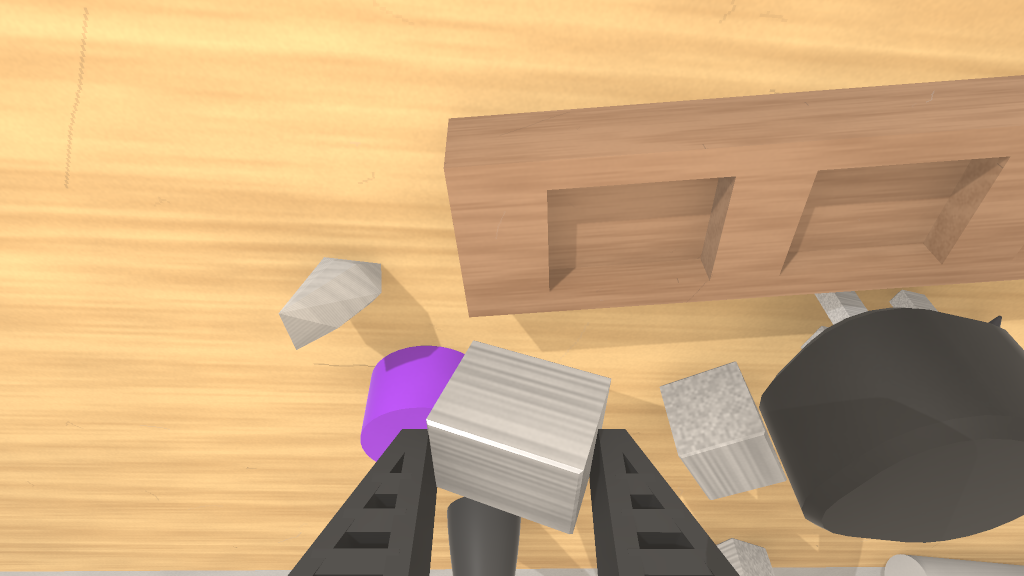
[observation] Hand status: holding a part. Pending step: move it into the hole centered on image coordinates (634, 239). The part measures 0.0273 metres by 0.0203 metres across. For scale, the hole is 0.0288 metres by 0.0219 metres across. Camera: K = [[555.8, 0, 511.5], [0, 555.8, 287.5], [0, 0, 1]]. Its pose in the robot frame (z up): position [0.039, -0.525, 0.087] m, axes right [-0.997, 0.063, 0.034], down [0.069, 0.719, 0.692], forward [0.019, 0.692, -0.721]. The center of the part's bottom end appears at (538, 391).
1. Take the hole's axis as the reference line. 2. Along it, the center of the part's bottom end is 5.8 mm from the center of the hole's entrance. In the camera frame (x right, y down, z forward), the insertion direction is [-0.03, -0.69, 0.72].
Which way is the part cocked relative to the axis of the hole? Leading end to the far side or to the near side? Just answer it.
far side

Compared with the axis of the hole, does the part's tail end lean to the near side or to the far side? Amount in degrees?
near side, 9.0 deg

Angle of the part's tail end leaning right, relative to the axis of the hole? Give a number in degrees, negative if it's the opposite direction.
-20.9

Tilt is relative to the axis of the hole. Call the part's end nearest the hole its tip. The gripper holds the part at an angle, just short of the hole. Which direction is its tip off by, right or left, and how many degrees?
Right, 20.9 degrees

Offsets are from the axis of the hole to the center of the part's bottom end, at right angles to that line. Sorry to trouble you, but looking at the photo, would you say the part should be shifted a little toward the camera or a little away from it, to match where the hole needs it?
toward

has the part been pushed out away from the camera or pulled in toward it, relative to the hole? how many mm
pushed out away from the camera, 30.3 mm

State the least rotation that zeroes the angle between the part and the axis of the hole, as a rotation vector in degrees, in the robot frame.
[-6, -22, 0]

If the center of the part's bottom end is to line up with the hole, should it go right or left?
right

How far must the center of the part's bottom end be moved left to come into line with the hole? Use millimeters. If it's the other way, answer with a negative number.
-21.8

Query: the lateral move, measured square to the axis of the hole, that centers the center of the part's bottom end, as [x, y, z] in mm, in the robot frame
[-17.4, -33.0, 0.0]

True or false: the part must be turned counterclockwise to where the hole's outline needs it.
True

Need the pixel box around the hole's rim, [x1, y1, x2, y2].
[546, 176, 736, 292]

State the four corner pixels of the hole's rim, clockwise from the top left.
(546, 190), (736, 176), (709, 280), (549, 292)

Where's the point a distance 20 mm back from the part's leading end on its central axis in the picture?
(502, 475)

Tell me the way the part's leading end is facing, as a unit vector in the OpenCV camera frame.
[0.35, -0.60, 0.72]

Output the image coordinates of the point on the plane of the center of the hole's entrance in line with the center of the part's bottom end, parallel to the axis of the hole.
(536, 368)

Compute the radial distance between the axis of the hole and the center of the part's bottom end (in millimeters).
37.3 mm
